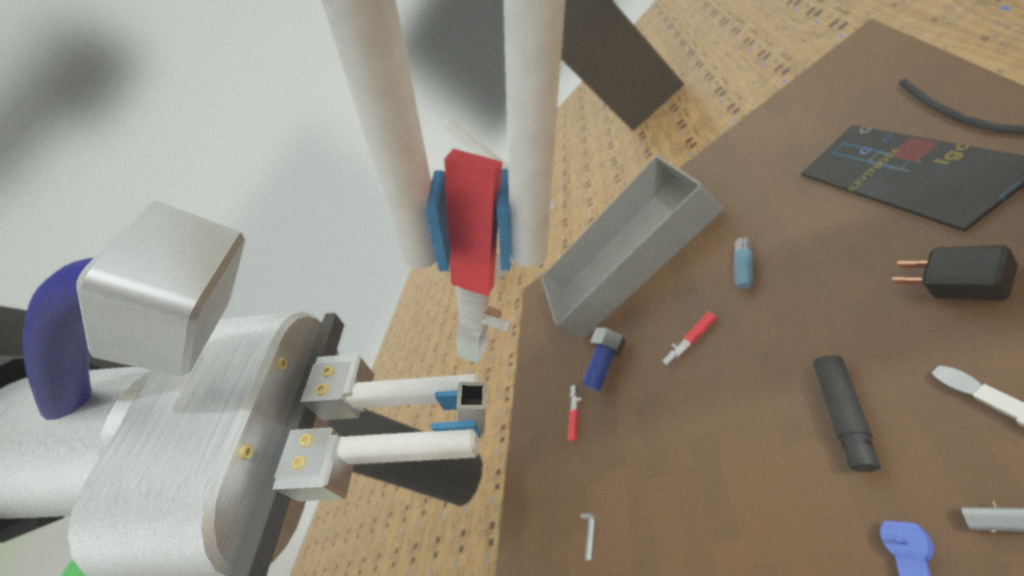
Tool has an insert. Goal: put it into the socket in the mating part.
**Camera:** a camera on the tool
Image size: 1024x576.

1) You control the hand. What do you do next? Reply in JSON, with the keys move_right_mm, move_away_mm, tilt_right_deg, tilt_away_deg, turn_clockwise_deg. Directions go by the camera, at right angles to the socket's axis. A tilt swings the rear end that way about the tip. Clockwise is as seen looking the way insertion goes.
{"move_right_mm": 0.0, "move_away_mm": -0.1, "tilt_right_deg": 0, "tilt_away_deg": 0, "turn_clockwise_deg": -21}
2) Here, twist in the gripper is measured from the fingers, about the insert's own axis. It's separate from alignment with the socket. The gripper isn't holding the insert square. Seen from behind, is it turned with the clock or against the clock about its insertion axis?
It's turned with the clock.
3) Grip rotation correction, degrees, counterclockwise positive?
+21°
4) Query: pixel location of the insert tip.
(472, 351)
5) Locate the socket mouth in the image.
(471, 395)
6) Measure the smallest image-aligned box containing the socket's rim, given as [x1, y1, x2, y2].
[460, 385, 482, 405]
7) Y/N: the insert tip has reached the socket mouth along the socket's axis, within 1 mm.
no
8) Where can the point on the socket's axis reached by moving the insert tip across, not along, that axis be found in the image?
(472, 351)
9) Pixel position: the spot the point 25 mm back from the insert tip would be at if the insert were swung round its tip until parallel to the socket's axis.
(472, 299)
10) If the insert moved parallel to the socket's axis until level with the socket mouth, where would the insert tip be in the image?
(471, 394)
